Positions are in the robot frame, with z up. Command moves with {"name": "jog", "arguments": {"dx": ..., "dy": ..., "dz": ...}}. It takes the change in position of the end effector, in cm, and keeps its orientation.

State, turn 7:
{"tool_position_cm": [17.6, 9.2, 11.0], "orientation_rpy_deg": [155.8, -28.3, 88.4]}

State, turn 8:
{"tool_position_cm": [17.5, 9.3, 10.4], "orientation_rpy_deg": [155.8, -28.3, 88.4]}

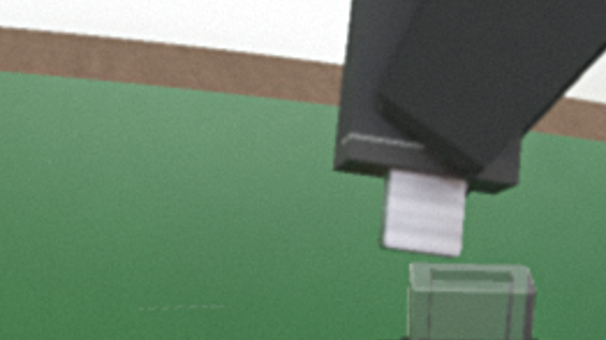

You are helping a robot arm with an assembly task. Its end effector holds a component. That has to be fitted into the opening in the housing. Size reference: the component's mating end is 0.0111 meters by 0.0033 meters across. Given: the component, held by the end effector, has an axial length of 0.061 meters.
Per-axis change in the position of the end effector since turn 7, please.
[-0.1, 0.1, -0.6]
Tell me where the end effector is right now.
[17.5, 9.3, 10.4]
